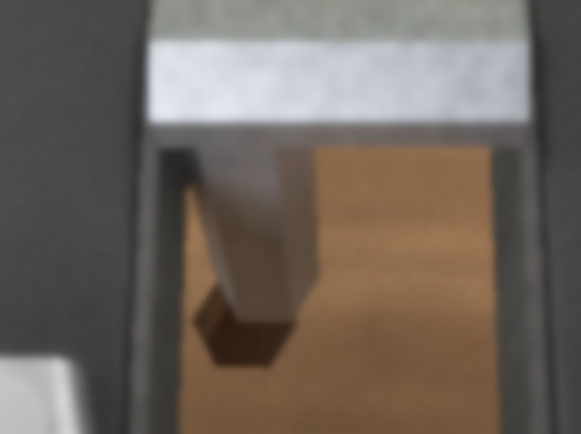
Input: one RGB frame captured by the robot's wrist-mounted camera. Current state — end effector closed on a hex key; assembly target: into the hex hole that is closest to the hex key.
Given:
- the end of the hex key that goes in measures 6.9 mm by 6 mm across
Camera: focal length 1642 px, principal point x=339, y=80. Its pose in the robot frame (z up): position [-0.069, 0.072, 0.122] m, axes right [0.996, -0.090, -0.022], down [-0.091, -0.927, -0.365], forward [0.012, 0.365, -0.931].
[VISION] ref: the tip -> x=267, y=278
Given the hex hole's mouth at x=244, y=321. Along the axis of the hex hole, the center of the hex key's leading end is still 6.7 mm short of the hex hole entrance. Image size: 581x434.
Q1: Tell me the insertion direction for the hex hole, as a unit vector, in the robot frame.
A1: [0.00, 0.00, -1.00]
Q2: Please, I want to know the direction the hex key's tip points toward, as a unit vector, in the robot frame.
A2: [-0.02, 0.00, -1.00]
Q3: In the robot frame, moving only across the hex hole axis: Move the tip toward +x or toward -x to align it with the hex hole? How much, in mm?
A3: -x, 2.1 mm
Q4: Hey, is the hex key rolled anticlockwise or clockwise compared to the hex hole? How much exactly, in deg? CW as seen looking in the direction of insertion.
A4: anticlockwise, 1°
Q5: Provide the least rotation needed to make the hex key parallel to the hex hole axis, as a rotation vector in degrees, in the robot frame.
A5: [0, -1, 0]
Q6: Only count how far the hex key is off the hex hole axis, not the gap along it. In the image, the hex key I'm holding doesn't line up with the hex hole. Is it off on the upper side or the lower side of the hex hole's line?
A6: upper
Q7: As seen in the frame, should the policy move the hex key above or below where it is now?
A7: Below
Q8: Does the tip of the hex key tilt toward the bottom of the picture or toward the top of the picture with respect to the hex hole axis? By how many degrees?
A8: 0°
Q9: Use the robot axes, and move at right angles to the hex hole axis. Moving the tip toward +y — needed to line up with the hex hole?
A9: no
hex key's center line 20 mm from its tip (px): x=253, y=186
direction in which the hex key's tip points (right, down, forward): [0.00, 0.37, 0.93]
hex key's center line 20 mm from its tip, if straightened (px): x=245, y=186
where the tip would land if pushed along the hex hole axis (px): x=273, y=302
